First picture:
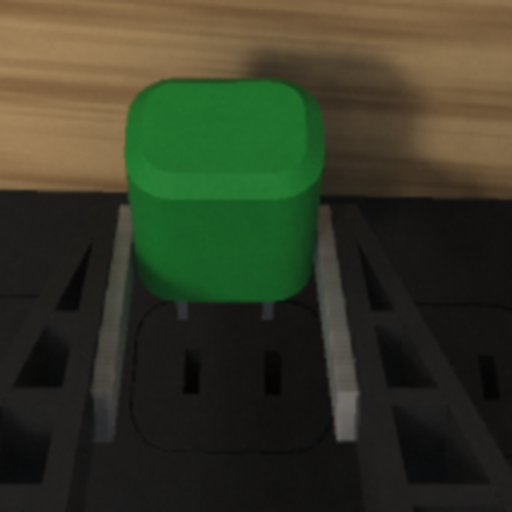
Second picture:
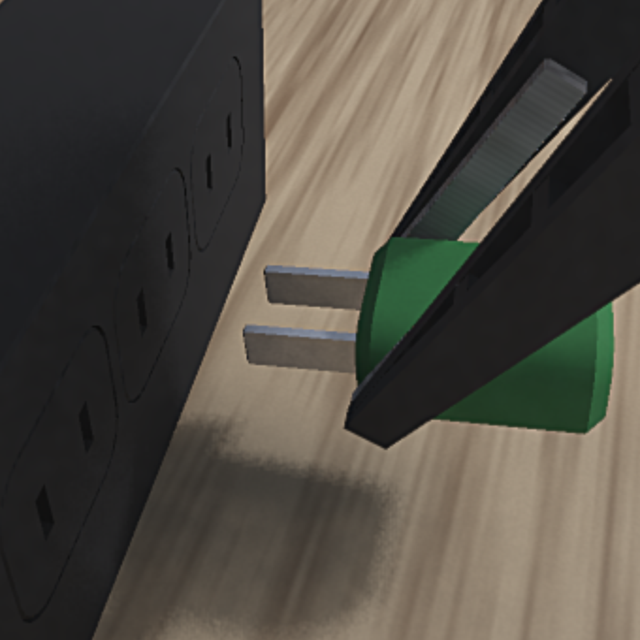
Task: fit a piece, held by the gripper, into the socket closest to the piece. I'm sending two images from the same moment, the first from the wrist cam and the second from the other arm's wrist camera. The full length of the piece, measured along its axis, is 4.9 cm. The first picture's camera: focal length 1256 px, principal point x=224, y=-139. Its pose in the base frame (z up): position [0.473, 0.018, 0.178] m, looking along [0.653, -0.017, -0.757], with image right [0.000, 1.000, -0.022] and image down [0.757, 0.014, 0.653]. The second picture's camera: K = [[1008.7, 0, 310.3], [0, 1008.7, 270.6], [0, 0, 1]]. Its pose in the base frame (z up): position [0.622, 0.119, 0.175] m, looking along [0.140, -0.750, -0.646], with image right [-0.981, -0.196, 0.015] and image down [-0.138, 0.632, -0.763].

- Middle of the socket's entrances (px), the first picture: x=232, y=372
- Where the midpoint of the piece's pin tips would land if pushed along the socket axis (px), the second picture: x=161, y=299

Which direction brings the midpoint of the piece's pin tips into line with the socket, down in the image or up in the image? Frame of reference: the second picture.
Up

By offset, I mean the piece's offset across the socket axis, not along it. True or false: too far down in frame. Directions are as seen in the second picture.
True

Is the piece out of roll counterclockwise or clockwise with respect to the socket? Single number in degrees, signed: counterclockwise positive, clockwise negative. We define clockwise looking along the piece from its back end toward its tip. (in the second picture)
1
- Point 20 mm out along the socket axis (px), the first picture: x=232, y=305
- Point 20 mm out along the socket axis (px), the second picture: x=294, y=303

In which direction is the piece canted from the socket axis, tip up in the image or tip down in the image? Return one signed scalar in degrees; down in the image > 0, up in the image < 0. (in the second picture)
4

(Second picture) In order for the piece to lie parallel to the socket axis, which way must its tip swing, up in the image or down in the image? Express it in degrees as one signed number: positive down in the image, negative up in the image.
-4
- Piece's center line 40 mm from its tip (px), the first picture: x=224, y=162
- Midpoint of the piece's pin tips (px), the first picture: x=225, y=300
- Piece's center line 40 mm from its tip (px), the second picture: x=540, y=335
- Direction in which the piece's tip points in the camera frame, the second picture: [-0.98, -0.07, 0.20]

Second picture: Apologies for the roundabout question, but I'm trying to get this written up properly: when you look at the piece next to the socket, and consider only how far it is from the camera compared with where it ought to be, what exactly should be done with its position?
Move it closer to the camera

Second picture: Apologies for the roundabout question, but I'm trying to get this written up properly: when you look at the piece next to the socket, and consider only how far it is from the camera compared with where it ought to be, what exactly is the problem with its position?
It's too far from the camera
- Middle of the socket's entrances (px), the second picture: x=156, y=283

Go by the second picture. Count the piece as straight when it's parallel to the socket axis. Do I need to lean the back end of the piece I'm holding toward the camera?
No.

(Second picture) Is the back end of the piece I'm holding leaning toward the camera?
Yes.
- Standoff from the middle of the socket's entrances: 14.2 mm
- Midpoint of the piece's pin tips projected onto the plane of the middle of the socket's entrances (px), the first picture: x=225, y=347
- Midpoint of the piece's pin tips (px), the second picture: x=256, y=313

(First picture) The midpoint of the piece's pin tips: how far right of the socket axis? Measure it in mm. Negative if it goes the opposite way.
-1.2

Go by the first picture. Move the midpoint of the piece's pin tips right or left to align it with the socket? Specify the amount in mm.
Right, 1.2 mm
